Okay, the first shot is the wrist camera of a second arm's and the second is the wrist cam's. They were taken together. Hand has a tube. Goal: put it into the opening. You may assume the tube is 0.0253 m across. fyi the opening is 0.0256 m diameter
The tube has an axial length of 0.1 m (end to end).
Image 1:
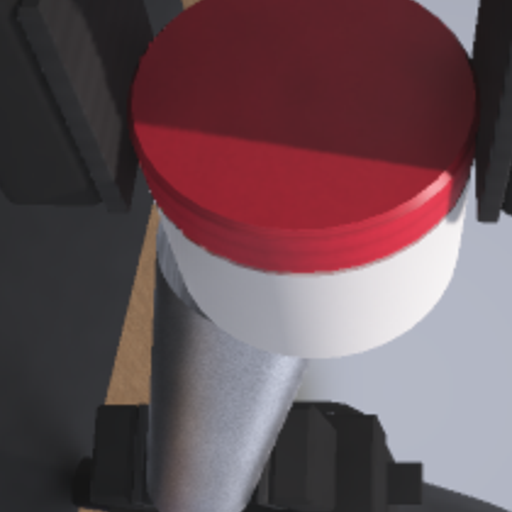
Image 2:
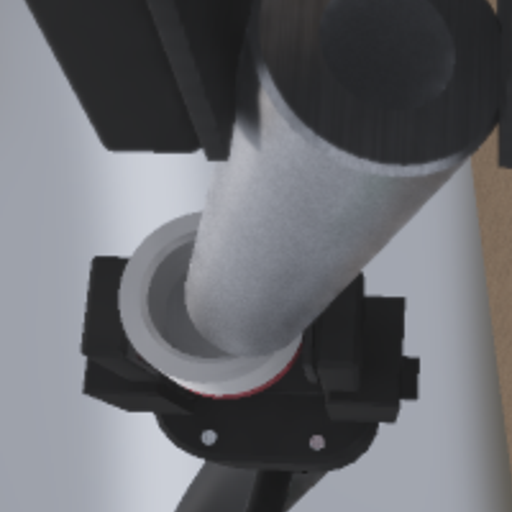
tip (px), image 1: (255, 248)
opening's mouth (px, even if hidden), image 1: (318, 234)
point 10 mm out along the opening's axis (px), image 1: (322, 276)
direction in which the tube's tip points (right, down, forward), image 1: [0.27, -0.40, -0.88]
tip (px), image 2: (250, 294)
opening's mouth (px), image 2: (210, 295)
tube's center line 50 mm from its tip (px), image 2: (294, 215)
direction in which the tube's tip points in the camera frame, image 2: [-0.33, 0.19, 0.93]
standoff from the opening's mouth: 3 mm
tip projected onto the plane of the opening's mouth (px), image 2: (252, 298)
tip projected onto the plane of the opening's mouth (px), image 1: (252, 233)
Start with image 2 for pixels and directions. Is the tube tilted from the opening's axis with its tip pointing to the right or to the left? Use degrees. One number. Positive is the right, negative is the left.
-14.6
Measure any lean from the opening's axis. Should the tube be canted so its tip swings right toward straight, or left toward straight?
Right
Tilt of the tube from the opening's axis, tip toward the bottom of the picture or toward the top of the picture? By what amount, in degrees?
0.0°
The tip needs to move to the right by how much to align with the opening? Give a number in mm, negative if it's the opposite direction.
-9
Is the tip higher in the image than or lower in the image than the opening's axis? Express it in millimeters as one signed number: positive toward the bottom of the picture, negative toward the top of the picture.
1
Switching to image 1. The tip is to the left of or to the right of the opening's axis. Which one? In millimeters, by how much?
left, 8 mm
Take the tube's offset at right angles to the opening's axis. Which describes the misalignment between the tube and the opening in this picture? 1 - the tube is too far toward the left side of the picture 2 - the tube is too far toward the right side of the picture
1
